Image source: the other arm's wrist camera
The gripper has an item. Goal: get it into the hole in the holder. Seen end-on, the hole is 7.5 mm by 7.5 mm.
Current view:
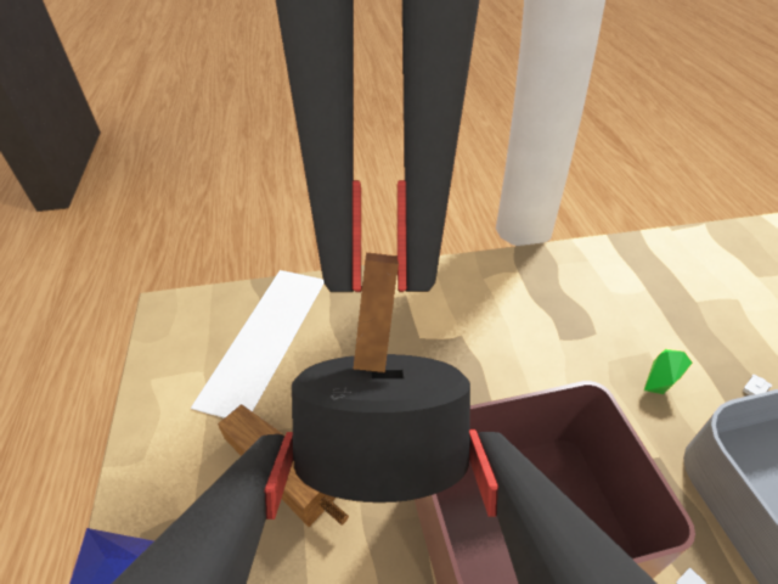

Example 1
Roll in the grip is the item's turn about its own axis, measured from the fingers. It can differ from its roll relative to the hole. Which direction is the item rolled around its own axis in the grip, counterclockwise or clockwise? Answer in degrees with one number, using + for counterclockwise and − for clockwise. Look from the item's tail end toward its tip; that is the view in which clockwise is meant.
-1

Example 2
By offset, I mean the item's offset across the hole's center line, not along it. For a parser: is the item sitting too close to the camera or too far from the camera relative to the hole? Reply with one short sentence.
It is too far from the camera.

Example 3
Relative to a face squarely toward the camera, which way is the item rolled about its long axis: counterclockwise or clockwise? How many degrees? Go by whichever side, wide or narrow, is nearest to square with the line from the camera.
Counterclockwise, 1°

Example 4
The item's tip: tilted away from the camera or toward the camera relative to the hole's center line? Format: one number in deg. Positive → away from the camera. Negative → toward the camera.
11

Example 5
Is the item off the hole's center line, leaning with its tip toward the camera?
No

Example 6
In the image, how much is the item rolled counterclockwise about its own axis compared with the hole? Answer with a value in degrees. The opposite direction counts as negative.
0

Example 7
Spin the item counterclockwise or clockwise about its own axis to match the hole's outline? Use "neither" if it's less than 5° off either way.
neither

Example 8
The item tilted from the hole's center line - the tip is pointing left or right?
Left
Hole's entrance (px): [387, 374]
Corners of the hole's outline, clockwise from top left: [371, 369], [402, 369], [404, 378], [370, 379]
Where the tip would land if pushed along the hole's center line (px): [369, 371]
